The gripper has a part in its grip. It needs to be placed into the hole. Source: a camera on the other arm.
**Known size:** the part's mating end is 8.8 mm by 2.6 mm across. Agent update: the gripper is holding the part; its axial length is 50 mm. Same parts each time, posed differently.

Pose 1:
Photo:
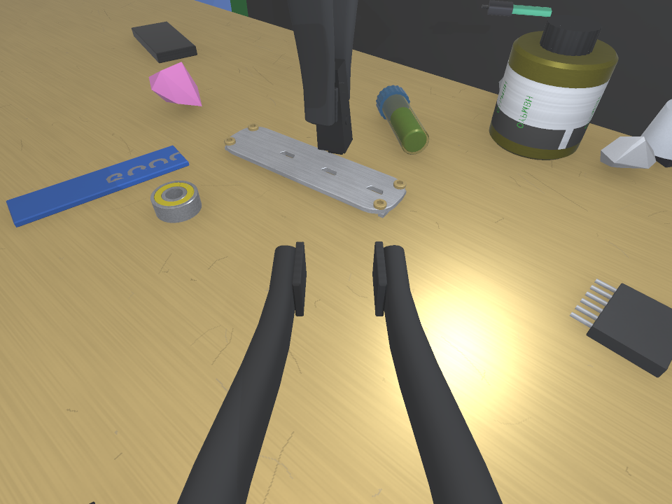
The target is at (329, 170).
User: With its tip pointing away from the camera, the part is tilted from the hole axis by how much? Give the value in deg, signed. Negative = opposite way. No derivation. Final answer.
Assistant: +3.9
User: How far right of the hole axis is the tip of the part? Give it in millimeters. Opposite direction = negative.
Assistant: +3.6
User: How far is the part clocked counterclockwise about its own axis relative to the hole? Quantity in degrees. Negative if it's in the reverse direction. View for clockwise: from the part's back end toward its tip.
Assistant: +15.1
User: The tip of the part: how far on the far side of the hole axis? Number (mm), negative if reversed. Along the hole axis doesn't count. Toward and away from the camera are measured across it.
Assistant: +4.9
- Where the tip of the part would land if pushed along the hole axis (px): (336, 166)

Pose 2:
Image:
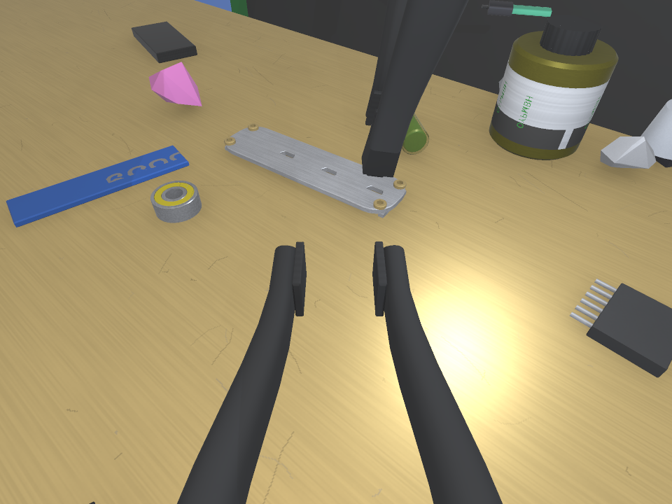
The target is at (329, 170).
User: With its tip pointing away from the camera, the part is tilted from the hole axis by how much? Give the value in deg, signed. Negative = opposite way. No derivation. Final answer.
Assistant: +5.8
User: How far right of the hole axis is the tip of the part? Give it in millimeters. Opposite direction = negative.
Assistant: +24.5
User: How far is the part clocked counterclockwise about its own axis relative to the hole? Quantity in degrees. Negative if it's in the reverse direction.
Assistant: +36.0
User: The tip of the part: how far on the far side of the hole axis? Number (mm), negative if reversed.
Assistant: -15.0
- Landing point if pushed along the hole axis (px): (373, 188)

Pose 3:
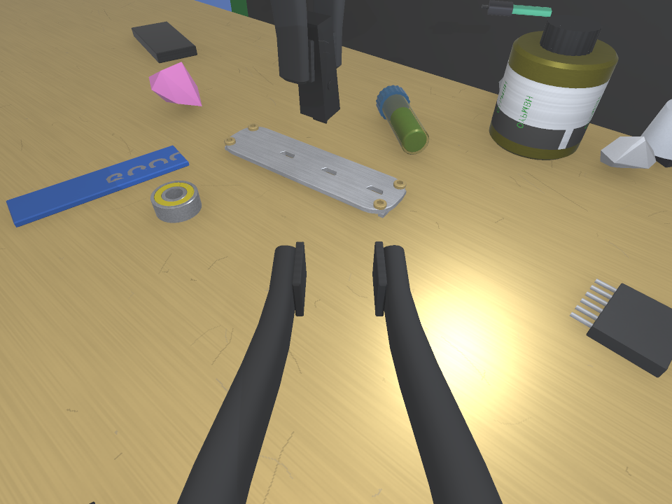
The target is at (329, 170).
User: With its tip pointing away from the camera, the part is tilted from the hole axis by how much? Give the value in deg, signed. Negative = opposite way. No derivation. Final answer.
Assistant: +4.7
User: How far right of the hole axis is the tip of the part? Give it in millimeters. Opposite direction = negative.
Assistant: -4.2
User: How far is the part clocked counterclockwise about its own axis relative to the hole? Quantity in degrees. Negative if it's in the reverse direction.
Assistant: +1.1
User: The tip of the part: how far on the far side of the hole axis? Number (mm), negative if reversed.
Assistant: +3.4
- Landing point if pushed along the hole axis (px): (322, 167)

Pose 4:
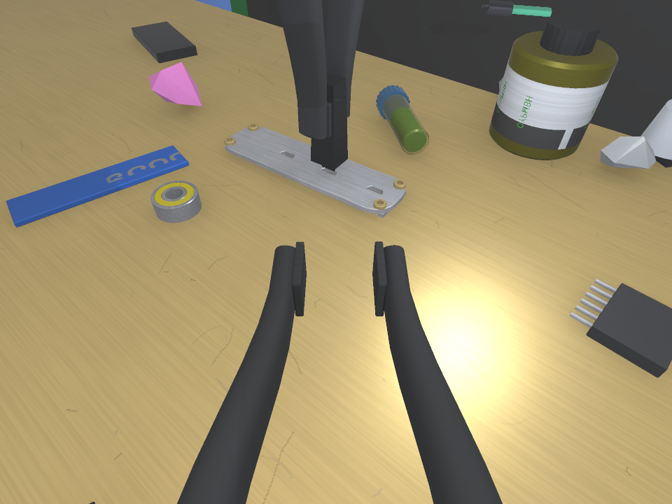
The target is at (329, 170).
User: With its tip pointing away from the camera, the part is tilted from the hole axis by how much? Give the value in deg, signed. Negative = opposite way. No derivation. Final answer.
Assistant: 0.0
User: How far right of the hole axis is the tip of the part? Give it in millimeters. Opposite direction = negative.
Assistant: -0.1
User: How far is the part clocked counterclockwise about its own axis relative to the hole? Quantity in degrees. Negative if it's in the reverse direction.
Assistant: 0.0
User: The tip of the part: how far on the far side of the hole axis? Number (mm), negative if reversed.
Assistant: 0.0
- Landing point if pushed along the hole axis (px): (329, 170)

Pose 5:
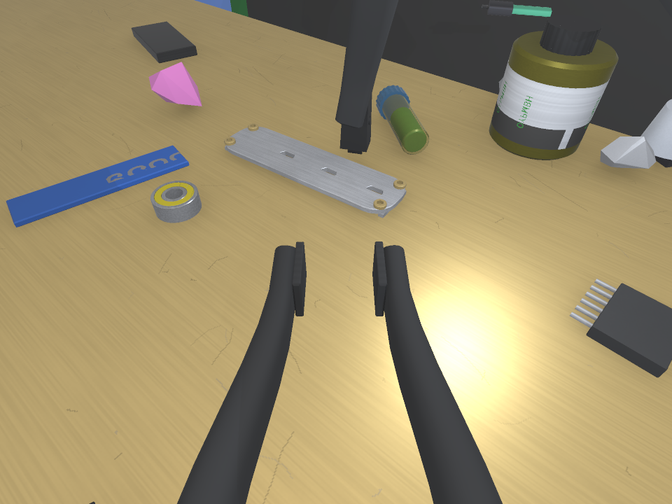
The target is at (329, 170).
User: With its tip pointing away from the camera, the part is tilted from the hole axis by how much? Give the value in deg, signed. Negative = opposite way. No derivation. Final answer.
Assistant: 0.0
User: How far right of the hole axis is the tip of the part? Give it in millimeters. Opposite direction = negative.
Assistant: +14.5
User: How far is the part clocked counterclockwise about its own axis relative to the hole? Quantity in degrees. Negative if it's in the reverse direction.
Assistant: +20.9
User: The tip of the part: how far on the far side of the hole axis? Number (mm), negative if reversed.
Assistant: +19.5
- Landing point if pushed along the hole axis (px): (355, 152)

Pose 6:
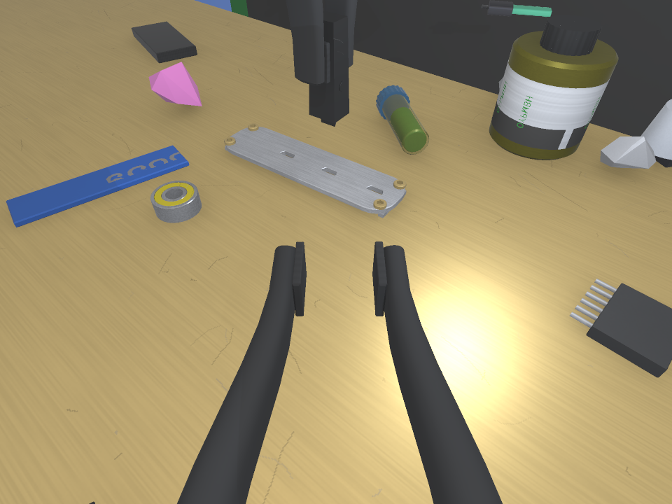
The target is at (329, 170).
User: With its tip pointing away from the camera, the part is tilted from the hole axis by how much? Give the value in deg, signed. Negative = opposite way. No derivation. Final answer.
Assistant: 0.0
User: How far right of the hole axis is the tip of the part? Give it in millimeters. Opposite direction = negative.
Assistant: 0.0
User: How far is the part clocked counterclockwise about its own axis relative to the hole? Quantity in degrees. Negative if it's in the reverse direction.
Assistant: 0.0
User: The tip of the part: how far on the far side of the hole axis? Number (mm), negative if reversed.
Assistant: 0.0
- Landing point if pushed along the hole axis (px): (329, 170)

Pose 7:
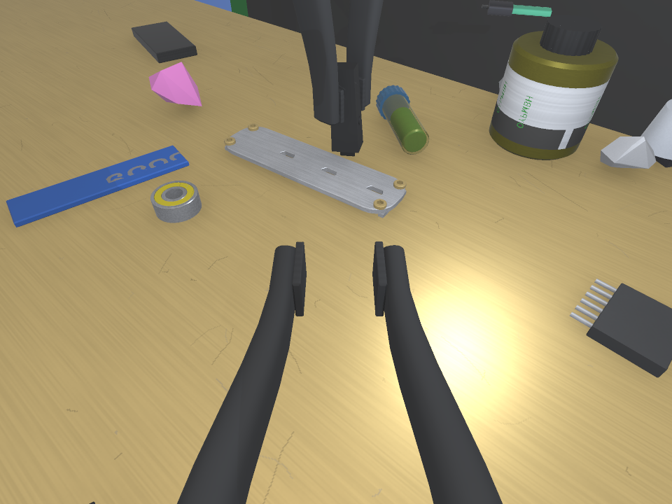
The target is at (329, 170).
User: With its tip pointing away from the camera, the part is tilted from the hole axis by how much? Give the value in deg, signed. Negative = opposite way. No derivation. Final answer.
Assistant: -3.7
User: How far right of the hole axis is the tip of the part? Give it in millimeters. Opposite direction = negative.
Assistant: +10.4
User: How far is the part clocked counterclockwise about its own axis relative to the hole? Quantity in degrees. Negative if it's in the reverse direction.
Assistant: +20.9
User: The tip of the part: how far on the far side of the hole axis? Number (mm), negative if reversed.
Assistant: +14.5
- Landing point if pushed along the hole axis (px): (347, 156)

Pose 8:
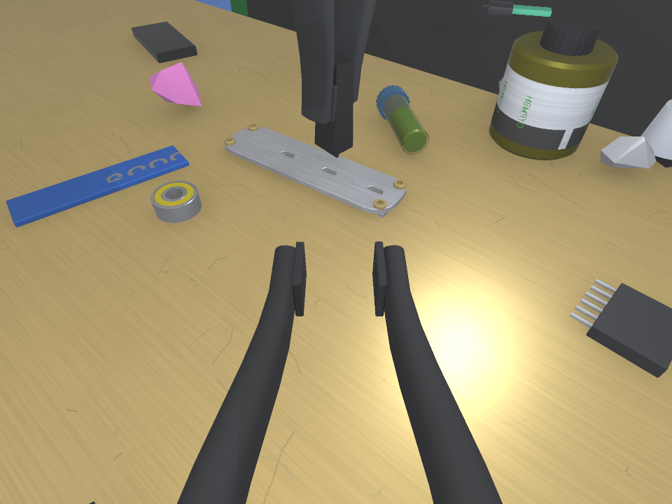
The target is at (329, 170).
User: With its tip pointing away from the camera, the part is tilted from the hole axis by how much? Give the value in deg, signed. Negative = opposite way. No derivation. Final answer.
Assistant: +1.0
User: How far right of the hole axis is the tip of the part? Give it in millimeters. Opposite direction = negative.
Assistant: +2.1
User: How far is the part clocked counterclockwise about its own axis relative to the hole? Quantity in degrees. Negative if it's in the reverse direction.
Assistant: -11.8
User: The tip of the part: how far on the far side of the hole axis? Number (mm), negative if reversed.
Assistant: -2.1
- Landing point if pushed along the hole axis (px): (333, 173)
